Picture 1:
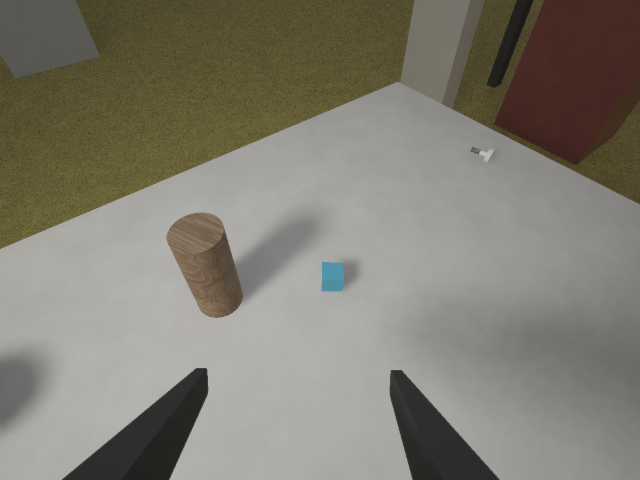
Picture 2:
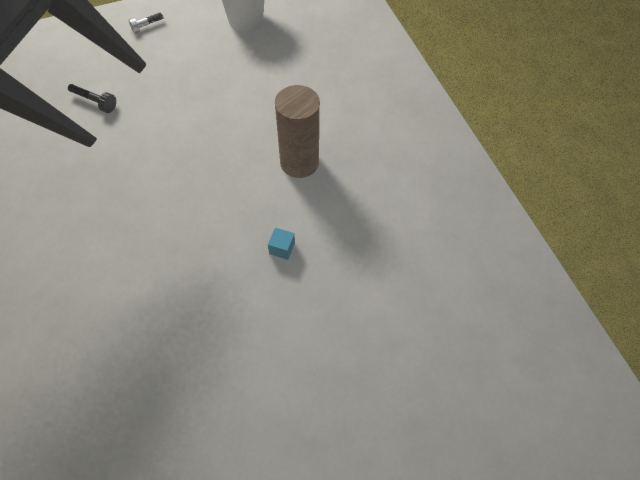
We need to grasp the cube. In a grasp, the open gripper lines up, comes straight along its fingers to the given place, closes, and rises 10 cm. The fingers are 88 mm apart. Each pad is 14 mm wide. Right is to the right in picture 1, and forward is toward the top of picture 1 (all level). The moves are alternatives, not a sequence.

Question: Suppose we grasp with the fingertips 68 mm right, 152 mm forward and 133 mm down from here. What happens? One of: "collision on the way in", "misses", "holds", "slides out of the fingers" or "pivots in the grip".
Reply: collision on the way in

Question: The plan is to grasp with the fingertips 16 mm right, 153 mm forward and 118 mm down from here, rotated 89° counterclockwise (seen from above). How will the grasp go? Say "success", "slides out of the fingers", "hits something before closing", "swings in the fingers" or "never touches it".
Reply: never touches it

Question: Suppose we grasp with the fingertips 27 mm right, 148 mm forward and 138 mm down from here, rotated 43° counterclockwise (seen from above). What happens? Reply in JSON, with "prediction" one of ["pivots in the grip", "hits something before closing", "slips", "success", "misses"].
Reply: {"prediction": "slips"}

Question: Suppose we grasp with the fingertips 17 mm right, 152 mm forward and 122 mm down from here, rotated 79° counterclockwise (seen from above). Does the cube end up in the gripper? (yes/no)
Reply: yes

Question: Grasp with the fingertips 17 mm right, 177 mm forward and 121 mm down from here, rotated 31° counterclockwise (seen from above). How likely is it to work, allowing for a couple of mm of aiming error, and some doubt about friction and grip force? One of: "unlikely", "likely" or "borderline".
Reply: unlikely

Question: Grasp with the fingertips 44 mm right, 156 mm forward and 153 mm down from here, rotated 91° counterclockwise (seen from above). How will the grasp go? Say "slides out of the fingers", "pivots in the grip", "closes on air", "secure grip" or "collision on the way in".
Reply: collision on the way in

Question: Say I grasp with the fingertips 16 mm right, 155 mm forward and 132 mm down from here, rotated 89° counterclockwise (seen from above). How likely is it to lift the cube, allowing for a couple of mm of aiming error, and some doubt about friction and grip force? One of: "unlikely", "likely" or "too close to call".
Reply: likely

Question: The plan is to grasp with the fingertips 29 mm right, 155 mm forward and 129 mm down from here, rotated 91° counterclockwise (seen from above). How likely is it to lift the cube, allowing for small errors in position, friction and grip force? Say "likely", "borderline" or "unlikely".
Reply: likely

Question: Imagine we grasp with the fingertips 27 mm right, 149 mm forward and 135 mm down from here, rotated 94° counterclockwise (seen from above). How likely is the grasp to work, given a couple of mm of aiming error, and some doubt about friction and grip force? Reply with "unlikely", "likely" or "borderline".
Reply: likely

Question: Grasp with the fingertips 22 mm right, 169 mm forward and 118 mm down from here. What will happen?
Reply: The fingers miss it, and close on air.

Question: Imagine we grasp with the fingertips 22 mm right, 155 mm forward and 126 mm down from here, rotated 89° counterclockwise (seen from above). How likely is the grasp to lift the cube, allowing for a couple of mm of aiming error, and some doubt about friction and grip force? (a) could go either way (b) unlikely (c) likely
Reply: c
